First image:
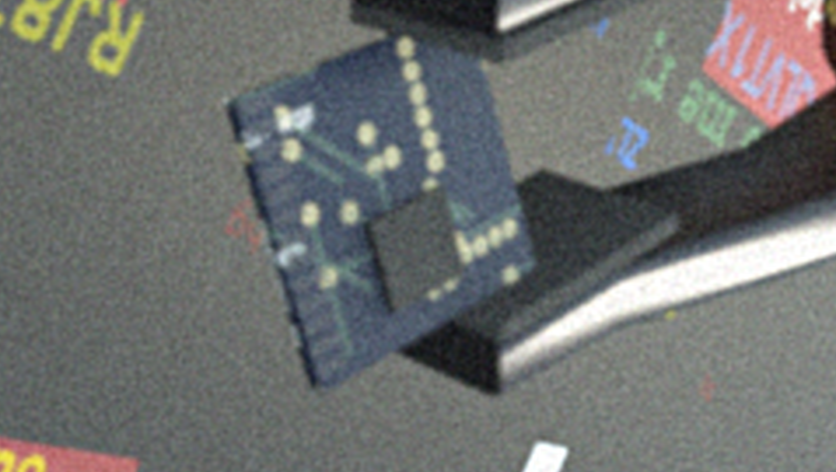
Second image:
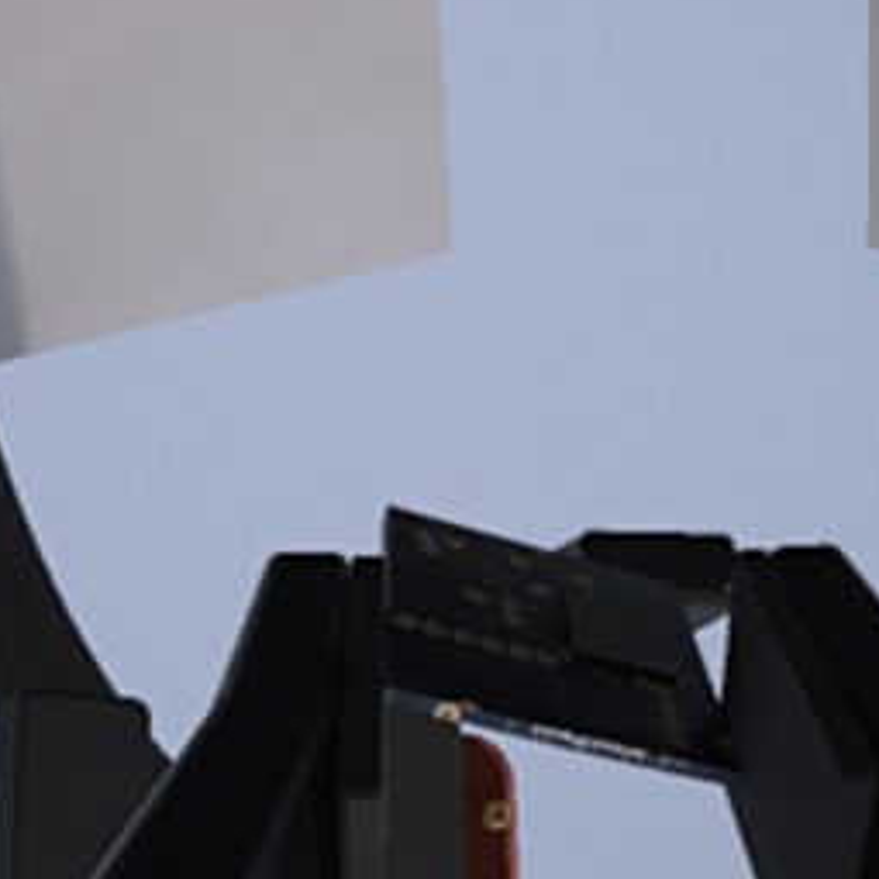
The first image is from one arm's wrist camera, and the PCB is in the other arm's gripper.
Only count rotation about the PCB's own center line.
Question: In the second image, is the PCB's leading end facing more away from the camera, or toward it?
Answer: away
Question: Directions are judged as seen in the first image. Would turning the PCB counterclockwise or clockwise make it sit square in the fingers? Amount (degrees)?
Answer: clockwise, 18°
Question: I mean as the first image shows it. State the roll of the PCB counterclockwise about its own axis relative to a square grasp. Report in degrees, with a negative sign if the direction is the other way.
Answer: 18
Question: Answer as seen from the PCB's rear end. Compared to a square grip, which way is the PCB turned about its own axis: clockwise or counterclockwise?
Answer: clockwise
